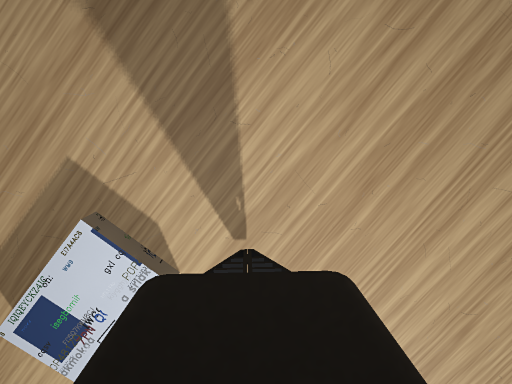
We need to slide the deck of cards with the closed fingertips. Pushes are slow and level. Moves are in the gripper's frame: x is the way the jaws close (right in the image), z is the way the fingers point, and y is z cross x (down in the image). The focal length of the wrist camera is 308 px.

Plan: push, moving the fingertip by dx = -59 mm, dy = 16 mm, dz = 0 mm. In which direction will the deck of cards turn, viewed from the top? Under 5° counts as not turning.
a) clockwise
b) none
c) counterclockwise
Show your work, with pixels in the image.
The push goes from [247, 257] to [143, 286].
In the image, it goes mostly left.
The center of mass is at [91, 301].
The push's line passes through the center of mass.
Pushing left, through the center of mass, slides it with almost no turn.
Answer: b
